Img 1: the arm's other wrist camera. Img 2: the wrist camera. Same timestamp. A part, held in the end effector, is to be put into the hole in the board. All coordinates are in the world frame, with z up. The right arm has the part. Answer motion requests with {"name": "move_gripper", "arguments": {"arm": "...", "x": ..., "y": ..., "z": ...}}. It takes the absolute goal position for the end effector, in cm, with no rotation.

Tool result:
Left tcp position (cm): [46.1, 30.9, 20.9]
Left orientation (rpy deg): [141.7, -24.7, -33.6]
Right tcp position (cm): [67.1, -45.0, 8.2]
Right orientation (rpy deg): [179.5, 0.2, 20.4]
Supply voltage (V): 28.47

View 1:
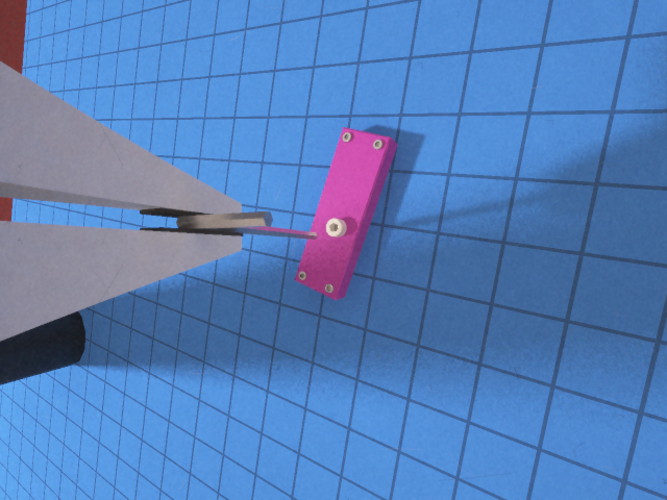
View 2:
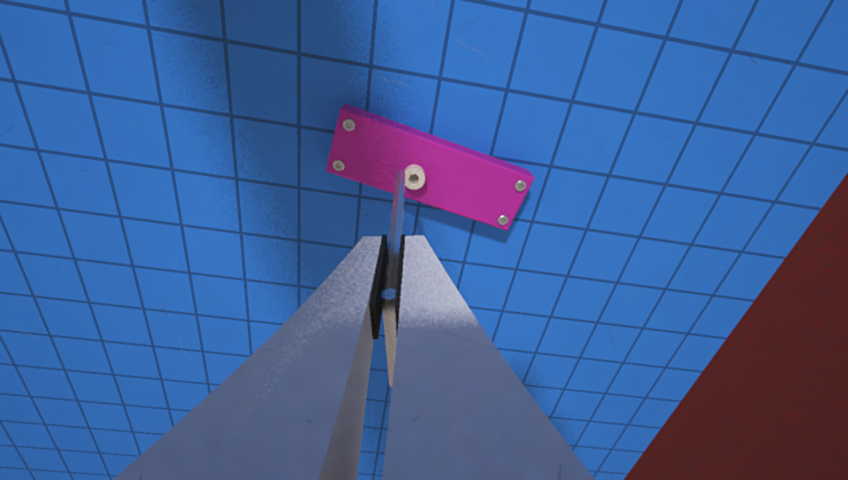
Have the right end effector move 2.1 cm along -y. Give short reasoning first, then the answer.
Now at [67.1, -45.0, 8.2]
Move by [0.0, -2.1, 0.0]
x: 67.1 + 0.0 = 67.1
y: -45.0 - 2.1 = -47.1
z: 8.2 + 0.0 = 8.2
Final answer: {"name": "move_gripper", "arguments": {"arm": "right", "x": 67.1, "y": -47.1, "z": 8.2}}
